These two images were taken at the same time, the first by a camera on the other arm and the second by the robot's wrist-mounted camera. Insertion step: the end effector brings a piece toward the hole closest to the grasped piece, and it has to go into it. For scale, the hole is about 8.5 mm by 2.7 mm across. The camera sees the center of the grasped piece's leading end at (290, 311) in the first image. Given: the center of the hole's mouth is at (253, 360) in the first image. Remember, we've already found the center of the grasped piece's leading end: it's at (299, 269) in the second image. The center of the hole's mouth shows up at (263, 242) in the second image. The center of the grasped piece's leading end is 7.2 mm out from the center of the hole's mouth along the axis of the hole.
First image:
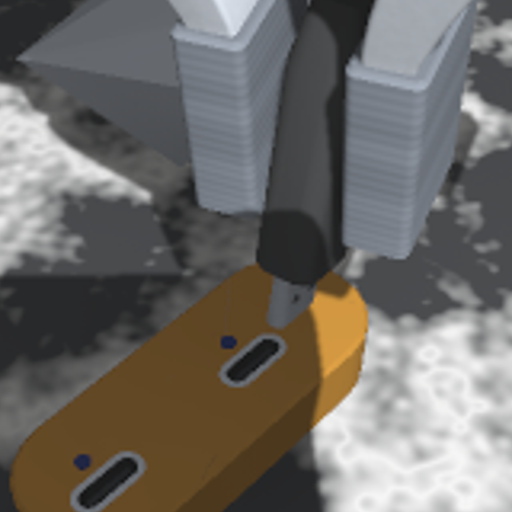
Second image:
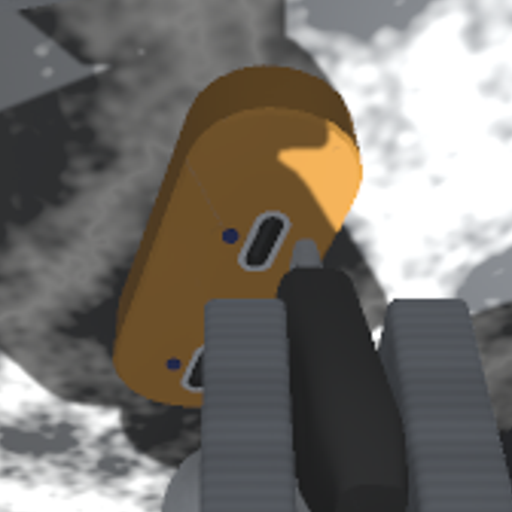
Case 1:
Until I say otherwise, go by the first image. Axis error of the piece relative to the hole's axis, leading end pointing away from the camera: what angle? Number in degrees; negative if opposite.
-10
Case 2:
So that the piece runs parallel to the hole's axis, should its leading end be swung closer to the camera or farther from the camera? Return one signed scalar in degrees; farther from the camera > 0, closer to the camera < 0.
10
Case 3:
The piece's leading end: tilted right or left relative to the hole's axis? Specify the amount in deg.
7° left
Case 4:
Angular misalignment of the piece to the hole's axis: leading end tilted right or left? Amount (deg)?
7° left
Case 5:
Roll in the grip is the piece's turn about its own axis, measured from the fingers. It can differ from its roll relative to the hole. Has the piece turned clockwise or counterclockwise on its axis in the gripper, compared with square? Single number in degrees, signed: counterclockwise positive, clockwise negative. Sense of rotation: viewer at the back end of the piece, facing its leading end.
-9
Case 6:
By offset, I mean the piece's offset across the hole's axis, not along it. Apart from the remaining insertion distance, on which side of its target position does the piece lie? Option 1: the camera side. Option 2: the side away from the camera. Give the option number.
2
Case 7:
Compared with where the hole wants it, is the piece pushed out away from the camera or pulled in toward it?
Pushed out
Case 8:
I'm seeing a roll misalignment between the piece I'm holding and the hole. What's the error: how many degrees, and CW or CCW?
8° CCW
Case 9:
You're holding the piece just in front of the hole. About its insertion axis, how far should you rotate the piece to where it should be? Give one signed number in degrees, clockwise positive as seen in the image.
+8°
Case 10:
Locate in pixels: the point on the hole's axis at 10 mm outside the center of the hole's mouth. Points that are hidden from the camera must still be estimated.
(253, 300)
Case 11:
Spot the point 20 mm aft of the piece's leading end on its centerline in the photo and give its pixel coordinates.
(323, 146)
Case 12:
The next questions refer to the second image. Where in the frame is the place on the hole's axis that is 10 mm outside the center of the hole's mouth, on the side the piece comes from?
(269, 305)
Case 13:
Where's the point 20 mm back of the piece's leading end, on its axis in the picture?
(332, 391)
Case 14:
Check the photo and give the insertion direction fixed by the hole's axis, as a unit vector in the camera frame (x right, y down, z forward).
[-0.03, -0.61, 0.79]
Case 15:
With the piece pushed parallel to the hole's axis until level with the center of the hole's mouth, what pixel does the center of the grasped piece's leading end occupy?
(294, 225)
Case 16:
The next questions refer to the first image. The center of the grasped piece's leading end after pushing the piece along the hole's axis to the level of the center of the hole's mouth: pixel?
(287, 354)
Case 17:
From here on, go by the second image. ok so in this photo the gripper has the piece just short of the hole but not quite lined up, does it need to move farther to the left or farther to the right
farther to the left
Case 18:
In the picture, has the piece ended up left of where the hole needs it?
No
